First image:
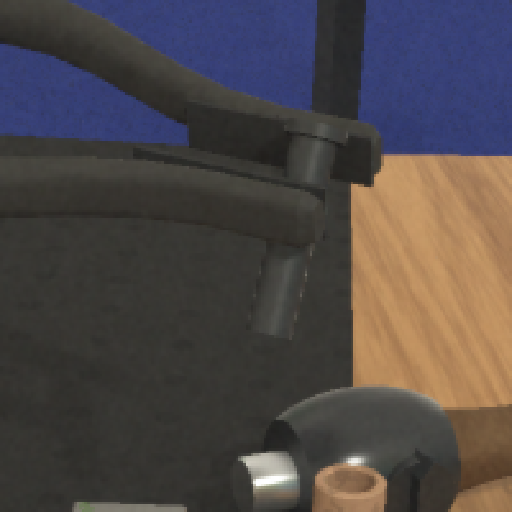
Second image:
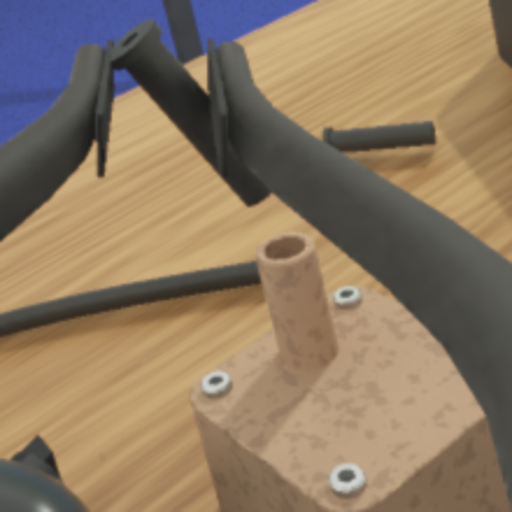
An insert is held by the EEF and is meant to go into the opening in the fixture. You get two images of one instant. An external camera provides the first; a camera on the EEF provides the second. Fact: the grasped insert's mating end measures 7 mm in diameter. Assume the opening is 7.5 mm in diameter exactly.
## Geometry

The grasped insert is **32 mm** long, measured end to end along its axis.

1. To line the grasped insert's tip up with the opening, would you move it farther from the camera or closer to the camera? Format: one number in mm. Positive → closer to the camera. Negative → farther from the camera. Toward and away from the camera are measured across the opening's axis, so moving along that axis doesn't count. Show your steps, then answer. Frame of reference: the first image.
The first image: tip at (268, 334), opening at (350, 479)
The second image: tip at (261, 190), opening at (284, 247)
Let g be the gap along the axis, d the offset away from the first image's camera, and s the offset to the right in the first image
s ≈ -13.5 mm
In the first image it looks 20.5 mm out along the axis: 0.88 g + 0.47 d + 0.01 s = 20.5
In the second image it looks -1.3 mm across the axis (right is positive): -0.91 d - 0.42 s = -1.3
Solving: g = 19.4 mm, d = 7.7 mm
=> 7.7

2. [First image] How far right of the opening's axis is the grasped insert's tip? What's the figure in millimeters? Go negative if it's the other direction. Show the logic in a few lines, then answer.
Tip at (268, 334), opening at (350, 479)
Gap along the axis ≈ 19.3 mm
Pushed straight in, it lands at (262, 450)
Its miss has a component of 89.6 px left
Scale that way ≈ 6.63 px/mm
Offset = 89.6 / 6.63 = 13.5 mm
=> -13.5

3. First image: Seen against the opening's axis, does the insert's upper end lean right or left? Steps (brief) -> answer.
Tip at (268, 334)
30 mm back along its center line: (314, 140)
If it were straight, that would be at (278, 143)
The difference has a component of 34.8 px right
At about 6.8 px/mm, that's 34.8 / 6.8 = 5.1 mm
Its upper end leans asin(5.1 / 30) = 10° that way, so its tip points left
=> Right

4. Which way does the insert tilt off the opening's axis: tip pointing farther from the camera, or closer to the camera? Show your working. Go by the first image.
If it were straight, the insert would be seen about 66° from end-on
It's seen about 90° from end-on
Its upper end leans 90 - 66 = 24° farther from the camera, so its tip points closer to the camera
=> Closer
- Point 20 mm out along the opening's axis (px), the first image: (359, 356)
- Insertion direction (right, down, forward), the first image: [-0.06, 0.94, 0.33]
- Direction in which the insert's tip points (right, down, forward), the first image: [-0.23, 0.97, -0.08]
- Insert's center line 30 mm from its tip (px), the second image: (138, 50)
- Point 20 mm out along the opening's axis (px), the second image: (258, 143)
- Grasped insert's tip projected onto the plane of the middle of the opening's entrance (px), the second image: (288, 297)
